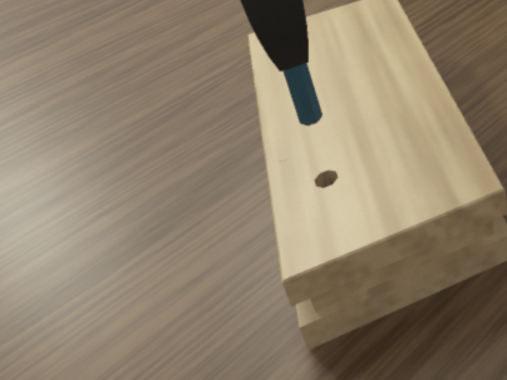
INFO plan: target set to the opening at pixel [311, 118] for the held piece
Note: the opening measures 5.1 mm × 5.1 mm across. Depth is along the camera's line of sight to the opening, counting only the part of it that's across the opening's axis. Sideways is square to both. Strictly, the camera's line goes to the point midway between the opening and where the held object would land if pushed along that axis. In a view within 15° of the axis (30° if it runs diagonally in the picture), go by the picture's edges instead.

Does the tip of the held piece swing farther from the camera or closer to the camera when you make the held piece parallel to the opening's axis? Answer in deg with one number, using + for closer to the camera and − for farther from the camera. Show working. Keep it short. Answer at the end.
Tip at (310, 117)
20 mm back along its center line: (283, 31)
If it were straight, that would be at (284, 32)
The difference has a component of 1.7 px farther from the camera
At about 2.72 px/mm, that's 1.7 / 2.72 = 0.6 mm
Its back end leans asin(0.6 / 20) = 2° that way, so its tip points closer to the camera
So: -2
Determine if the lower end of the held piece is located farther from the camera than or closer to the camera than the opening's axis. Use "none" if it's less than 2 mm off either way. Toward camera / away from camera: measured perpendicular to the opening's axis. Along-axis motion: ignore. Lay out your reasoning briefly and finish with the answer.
Tip at (310, 117), opening at (311, 118)
Gap along the axis ≈ 28.2 mm
Pushed straight in, it lands at (342, 220)
Its miss has a component of 105.3 px closer to the camera
Scale that way ≈ 2.83 px/mm
Offset = 105.3 / 2.83 = 37.2 mm
So: closer
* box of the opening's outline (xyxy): [301, 111, 321, 125]
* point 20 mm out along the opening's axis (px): (291, 55)
